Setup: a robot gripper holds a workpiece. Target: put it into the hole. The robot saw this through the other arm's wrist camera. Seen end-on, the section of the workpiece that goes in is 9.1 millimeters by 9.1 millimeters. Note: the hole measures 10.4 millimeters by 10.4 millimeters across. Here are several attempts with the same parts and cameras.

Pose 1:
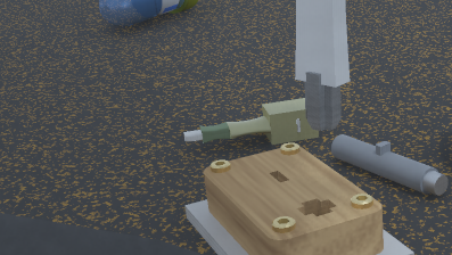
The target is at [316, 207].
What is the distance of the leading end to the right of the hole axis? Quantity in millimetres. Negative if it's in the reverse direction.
+3.6
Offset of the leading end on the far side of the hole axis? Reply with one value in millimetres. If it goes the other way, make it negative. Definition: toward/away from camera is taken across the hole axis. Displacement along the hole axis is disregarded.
+2.0
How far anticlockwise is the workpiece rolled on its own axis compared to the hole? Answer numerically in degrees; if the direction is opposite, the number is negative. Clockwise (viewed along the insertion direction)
+27

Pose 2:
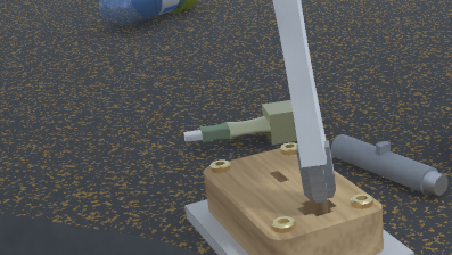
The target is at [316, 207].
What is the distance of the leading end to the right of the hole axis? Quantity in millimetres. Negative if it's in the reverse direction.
+1.6
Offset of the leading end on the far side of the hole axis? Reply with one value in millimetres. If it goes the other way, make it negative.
-0.7
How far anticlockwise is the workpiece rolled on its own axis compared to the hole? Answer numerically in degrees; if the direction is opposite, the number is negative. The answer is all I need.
-28

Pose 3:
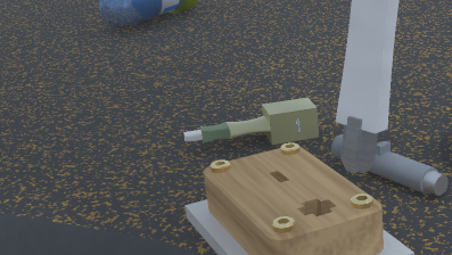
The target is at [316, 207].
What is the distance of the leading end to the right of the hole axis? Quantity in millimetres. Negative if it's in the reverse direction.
+12.3
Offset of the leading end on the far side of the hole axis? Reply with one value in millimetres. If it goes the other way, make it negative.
+5.2
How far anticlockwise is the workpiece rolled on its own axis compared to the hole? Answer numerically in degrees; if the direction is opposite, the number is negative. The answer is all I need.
+27

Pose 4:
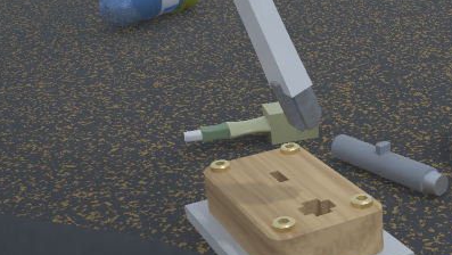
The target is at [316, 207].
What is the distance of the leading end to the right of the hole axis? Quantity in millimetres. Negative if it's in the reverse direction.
-0.5
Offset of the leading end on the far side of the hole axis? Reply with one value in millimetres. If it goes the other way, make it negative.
+5.2
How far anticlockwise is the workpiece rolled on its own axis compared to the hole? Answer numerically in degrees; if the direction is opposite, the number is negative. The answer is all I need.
+2

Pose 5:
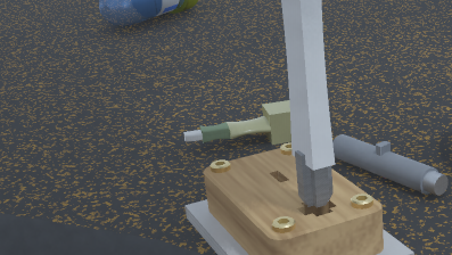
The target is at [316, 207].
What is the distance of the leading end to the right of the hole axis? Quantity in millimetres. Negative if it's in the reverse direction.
0.0
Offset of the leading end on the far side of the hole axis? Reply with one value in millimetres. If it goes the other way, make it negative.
0.0
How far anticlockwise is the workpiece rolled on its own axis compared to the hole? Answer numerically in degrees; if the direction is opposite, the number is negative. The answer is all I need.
0
